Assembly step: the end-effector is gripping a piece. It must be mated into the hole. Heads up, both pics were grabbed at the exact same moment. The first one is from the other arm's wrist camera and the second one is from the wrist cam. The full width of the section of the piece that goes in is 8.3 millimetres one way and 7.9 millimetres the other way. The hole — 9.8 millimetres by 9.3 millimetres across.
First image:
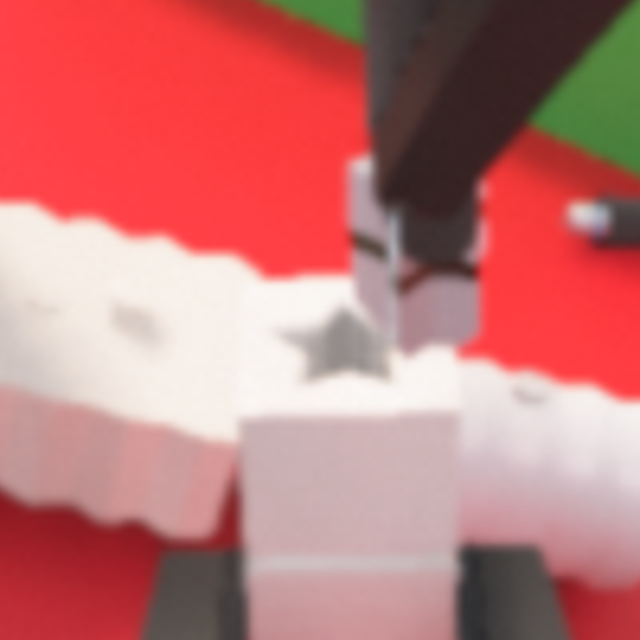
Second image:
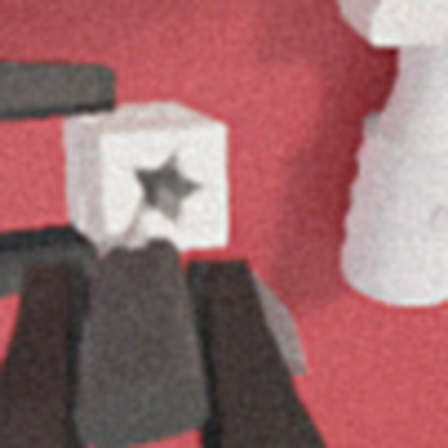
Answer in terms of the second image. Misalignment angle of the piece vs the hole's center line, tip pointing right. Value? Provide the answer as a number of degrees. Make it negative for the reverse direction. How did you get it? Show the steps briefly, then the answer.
Tip at (135, 242)
50 mm back along its center line: (139, 363)
If it were straight, that would be at (277, 365)
The difference has a component of 133.2 px left
At about 11.17 px/mm, that's 133.2 / 11.17 = 11.9 mm
Its back end leans asin(11.9 / 50) = 14° that way, so its tip points right
Answer: 14
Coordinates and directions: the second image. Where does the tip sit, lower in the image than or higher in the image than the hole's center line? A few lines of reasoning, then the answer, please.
Tip at (135, 242), hole at (165, 190)
Gap along the axis ≈ 4.8 mm
Pushed straight in, it lands at (125, 234)
Its miss has a component of 42.3 px down in the image
Scale that way ≈ 8.23 px/mm
Offset = 42.3 / 8.23 = 5.1 mm
Answer: Lower
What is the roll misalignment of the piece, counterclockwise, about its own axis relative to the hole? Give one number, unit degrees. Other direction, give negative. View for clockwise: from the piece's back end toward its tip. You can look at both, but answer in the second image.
13
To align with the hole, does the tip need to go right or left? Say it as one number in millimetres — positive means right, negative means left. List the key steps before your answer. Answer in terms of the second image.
Tip at (135, 242), hole at (165, 190)
Gap along the axis ≈ 4.8 mm
Pushed straight in, it lands at (125, 234)
Its miss has a component of 38.8 px left
Scale that way ≈ 8.06 px/mm
Offset = 38.8 / 8.06 = 4.8 mm
Answer: 4.8
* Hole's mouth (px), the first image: (346, 343)
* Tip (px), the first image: (423, 327)
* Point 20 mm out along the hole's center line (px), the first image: (341, 77)
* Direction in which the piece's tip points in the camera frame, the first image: [0.07, 0.56, 0.83]
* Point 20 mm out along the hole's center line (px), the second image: (214, 223)
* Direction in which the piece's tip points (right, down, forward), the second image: [0.07, -0.22, 0.97]
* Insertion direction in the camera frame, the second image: [-0.17, -0.23, 0.96]
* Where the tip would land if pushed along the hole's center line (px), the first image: (422, 387)
